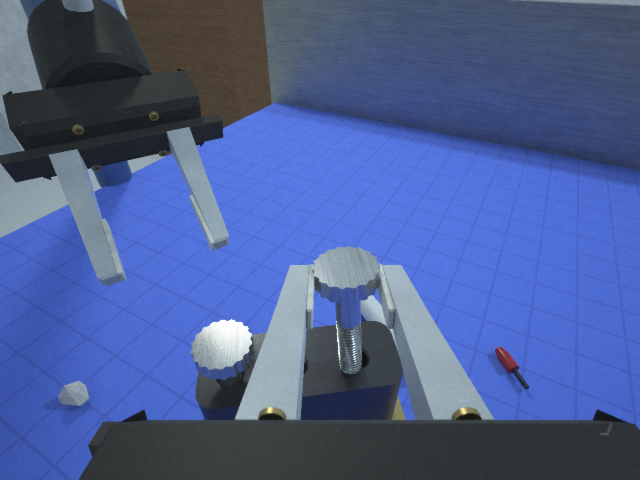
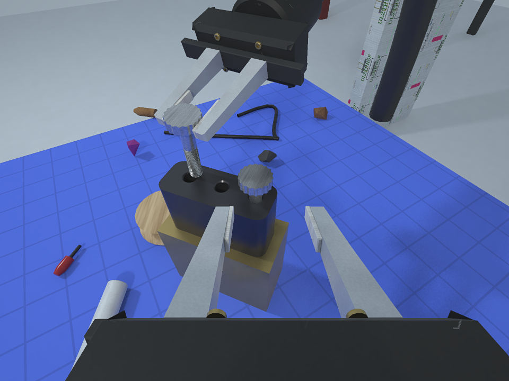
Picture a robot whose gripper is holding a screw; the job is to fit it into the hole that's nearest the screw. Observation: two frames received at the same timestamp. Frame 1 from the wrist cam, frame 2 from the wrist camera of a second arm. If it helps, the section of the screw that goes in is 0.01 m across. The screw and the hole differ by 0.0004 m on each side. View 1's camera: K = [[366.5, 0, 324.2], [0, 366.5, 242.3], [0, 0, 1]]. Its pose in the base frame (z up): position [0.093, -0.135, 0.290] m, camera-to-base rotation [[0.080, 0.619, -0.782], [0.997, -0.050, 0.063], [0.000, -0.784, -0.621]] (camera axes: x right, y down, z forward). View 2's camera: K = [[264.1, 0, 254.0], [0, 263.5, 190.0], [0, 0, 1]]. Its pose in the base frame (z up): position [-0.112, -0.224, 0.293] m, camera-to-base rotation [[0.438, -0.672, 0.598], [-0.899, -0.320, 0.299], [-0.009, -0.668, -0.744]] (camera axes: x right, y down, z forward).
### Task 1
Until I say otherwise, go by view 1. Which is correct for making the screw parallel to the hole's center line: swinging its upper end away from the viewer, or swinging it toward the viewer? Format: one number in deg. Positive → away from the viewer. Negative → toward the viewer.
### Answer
-3

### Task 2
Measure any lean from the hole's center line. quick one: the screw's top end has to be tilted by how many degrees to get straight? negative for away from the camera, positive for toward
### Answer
+3°

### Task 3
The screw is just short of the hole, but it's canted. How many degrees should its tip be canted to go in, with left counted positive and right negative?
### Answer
+5°

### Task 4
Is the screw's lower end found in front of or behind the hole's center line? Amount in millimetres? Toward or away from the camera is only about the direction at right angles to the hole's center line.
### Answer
In front, 5 mm

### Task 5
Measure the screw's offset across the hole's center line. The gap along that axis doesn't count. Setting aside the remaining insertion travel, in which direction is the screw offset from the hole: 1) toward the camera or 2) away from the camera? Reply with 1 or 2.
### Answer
1

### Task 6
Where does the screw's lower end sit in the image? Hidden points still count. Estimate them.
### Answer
(350, 365)

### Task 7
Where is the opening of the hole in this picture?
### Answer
(355, 357)

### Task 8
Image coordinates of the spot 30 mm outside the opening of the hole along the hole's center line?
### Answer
(359, 313)

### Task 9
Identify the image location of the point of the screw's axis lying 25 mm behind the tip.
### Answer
(348, 325)

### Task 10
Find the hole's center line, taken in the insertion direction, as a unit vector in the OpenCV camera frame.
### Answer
[0.00, 0.78, 0.62]

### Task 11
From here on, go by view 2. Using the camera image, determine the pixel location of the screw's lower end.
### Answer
(196, 173)

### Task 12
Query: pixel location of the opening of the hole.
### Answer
(190, 176)

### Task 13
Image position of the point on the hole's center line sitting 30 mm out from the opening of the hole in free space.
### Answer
(181, 146)

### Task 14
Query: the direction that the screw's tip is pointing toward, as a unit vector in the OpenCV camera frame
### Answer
[-0.02, 0.60, 0.80]

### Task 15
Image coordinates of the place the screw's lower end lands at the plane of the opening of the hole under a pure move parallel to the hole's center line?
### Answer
(196, 174)

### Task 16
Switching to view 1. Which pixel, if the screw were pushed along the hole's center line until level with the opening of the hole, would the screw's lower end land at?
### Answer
(350, 367)

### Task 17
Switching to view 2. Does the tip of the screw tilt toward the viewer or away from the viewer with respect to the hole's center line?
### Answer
Away
